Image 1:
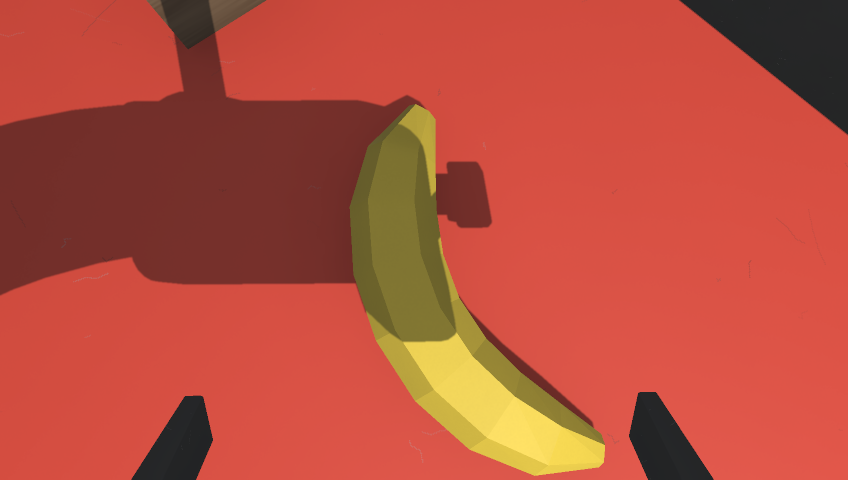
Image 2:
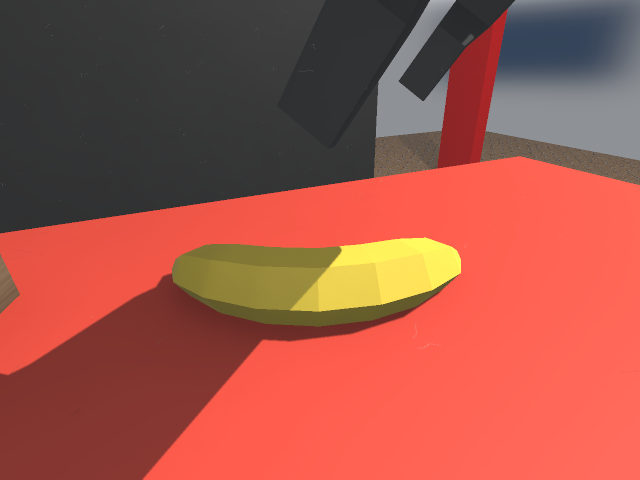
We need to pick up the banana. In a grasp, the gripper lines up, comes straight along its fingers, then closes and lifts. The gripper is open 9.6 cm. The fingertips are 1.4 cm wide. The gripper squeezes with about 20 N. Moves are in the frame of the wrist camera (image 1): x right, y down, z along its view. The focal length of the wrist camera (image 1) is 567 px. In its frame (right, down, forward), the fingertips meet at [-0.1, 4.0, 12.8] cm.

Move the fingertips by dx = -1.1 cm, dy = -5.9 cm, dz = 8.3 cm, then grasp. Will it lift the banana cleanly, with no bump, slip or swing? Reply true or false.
true

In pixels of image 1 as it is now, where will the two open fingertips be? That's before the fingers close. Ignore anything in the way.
[263, 189] and [521, 188]

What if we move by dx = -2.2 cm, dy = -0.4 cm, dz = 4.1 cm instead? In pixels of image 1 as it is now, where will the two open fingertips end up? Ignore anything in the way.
[185, 362] and [507, 359]

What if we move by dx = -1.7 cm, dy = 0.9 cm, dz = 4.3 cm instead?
[207, 404] and [525, 401]

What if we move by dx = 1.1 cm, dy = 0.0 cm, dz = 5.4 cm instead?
[308, 365] and [607, 363]

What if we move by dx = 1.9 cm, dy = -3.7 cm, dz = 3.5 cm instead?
[321, 250] and [654, 248]
